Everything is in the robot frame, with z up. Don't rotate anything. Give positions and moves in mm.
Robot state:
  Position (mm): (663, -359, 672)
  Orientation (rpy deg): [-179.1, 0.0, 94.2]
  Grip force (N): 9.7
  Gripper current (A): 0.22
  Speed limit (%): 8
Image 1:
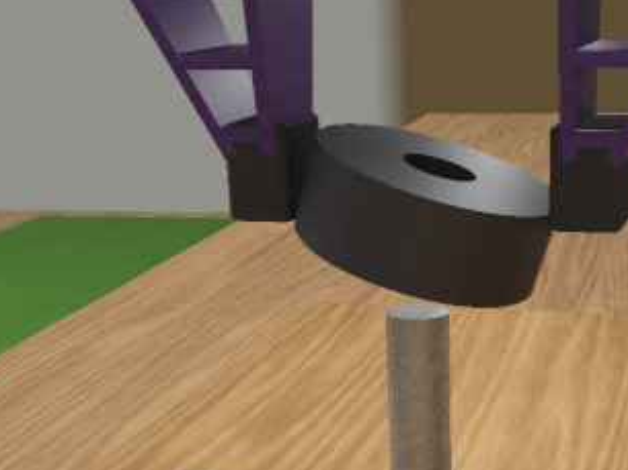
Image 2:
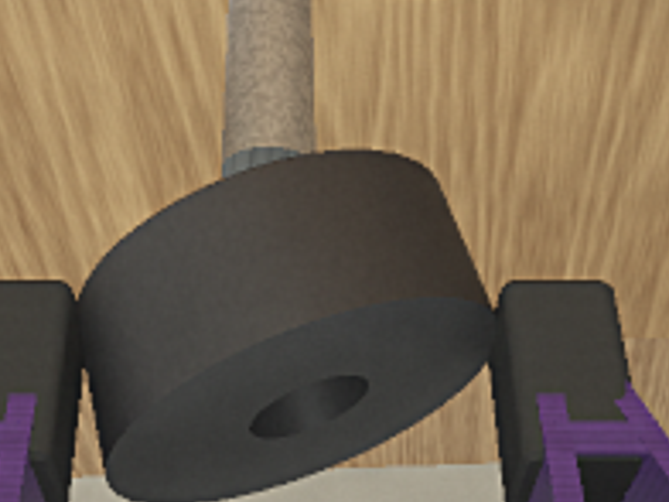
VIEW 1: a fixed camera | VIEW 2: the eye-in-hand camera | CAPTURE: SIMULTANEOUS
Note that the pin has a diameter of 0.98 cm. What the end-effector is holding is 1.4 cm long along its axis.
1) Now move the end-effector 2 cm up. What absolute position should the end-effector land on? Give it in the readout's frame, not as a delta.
(663, -359, 692)
